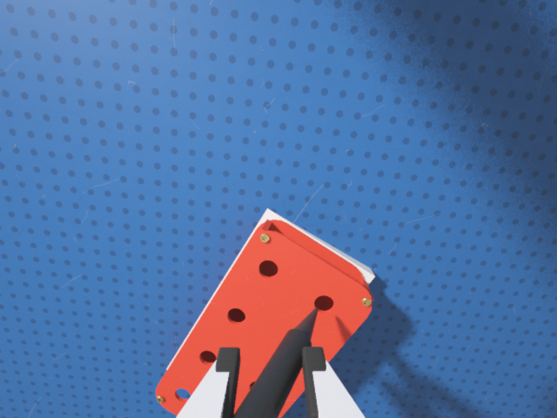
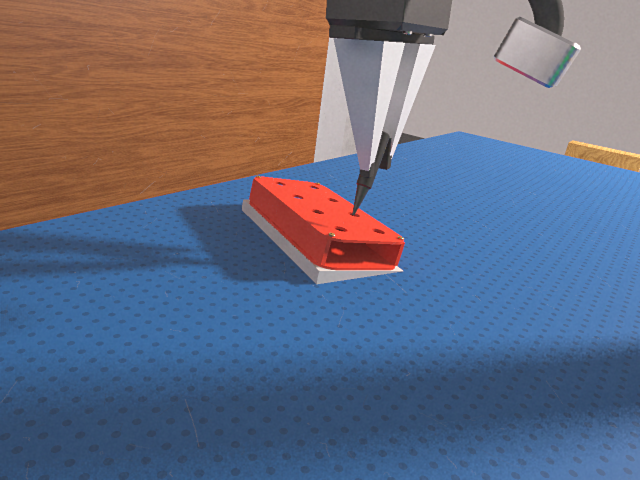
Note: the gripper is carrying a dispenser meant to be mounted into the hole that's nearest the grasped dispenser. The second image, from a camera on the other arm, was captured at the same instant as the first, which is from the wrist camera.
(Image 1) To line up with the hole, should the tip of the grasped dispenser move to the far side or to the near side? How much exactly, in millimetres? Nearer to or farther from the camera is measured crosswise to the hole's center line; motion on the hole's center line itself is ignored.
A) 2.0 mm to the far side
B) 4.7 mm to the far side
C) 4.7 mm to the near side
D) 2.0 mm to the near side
B
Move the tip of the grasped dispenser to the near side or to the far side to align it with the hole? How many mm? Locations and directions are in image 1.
4.7 mm to the far side
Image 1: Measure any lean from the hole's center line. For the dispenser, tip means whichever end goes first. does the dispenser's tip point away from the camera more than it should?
no
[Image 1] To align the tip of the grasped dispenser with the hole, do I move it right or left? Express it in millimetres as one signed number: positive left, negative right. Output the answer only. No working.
-3.6
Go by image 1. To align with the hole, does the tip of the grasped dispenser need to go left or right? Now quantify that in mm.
3.6 mm right
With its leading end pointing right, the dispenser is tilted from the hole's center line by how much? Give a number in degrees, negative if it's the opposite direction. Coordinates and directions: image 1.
+21
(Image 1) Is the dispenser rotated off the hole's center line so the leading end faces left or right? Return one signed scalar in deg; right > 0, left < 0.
+21
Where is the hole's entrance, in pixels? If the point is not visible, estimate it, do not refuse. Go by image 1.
(324, 304)
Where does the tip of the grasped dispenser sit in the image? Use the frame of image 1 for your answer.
(316, 309)
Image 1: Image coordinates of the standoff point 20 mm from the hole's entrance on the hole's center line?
(326, 332)
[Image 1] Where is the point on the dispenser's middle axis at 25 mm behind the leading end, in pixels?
(293, 349)
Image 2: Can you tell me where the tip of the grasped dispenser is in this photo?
(353, 215)
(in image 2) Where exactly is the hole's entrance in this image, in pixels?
(340, 228)
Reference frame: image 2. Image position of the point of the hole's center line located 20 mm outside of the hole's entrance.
(348, 200)
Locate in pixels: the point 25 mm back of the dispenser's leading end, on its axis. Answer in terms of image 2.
(366, 179)
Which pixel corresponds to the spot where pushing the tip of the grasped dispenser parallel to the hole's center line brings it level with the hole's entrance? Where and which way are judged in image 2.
(348, 230)
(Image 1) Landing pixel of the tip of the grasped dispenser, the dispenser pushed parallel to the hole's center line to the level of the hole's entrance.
(316, 295)
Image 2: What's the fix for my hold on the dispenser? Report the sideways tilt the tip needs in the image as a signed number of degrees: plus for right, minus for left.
4°
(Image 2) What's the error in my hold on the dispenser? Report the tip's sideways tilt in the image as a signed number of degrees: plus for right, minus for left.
-4°
